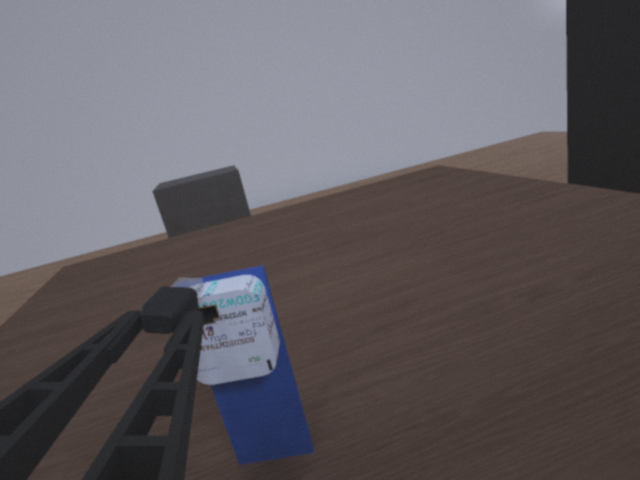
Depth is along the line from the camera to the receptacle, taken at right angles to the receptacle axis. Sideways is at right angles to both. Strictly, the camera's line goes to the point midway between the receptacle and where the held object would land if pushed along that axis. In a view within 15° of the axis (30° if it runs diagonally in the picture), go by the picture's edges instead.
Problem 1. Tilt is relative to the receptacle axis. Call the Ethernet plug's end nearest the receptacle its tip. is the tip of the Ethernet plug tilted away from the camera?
no

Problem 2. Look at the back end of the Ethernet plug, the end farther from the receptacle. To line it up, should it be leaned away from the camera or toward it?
Toward it

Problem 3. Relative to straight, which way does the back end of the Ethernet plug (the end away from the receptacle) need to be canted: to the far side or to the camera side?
Camera side

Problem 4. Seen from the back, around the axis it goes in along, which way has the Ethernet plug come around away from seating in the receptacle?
Clockwise

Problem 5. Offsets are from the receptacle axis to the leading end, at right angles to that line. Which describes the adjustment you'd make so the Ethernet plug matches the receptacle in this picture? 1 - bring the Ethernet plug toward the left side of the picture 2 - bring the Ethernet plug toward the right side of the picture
2

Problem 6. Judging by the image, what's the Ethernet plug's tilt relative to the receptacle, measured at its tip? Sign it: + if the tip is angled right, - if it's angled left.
3°

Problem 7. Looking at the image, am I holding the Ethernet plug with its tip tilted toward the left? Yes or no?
No

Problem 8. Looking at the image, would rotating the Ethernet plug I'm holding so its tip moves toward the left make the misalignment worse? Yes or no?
No

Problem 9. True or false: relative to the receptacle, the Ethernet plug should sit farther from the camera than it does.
True

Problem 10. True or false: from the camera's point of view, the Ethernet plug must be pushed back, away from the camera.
True

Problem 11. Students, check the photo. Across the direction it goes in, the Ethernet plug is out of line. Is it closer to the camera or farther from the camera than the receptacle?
Closer
